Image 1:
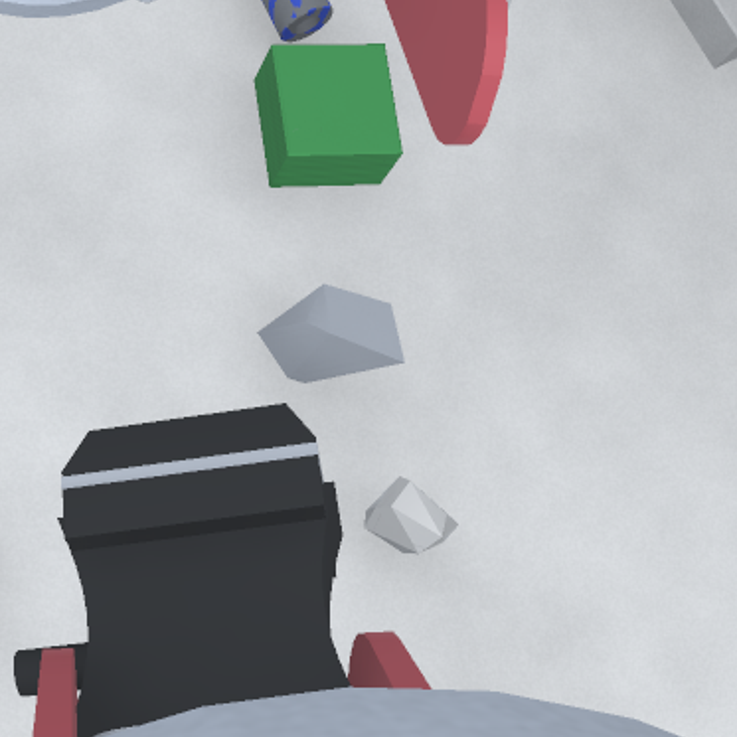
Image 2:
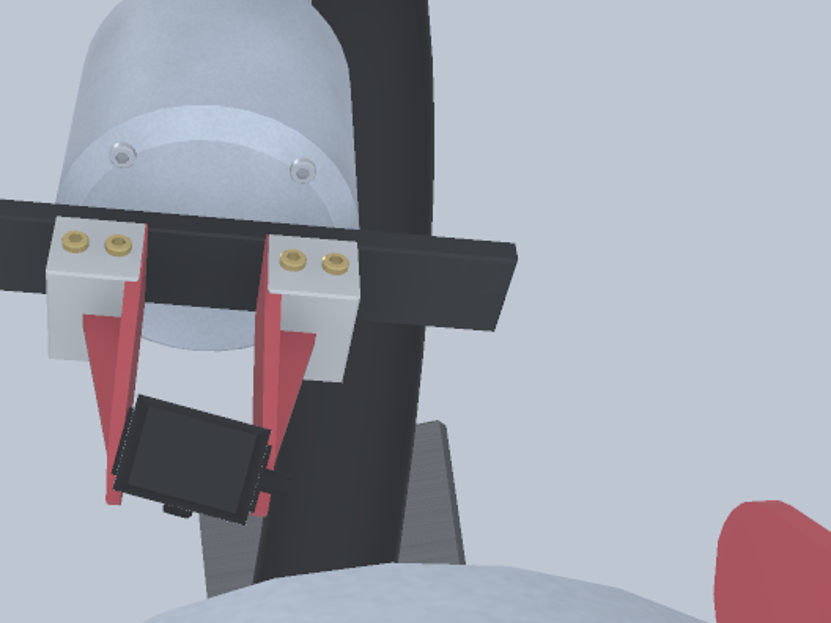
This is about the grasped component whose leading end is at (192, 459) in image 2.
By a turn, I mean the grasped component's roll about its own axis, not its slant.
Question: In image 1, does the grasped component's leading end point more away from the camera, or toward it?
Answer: away
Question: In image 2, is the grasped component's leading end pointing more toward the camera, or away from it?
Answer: toward
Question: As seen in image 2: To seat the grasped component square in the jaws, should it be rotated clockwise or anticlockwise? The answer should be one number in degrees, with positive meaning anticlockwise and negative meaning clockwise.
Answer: 11
